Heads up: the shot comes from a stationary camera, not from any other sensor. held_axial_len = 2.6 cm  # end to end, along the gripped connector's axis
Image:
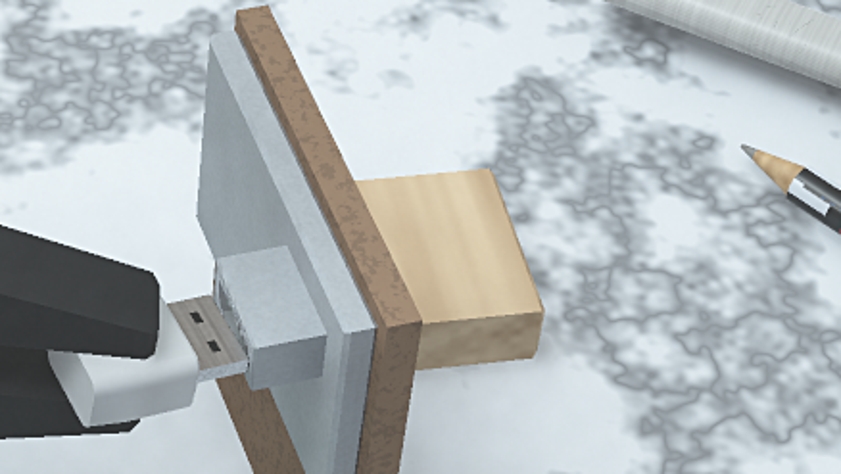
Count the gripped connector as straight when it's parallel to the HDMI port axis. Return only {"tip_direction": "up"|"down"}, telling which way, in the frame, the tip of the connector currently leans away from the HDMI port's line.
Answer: {"tip_direction": "up"}
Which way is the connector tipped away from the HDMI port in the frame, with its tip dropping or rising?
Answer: rising
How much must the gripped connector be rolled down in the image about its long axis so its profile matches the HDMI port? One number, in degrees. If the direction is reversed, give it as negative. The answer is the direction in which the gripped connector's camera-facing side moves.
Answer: 0
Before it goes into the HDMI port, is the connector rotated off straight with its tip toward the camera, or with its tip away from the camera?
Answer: It's rotated with its tip away from the camera.
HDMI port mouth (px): x=232, y=324
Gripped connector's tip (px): x=228, y=336
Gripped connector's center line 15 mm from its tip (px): x=138, y=356
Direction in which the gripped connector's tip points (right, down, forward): [0.89, -0.16, 0.42]
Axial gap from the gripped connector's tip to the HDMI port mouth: 1.2 mm
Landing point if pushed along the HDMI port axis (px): x=236, y=334
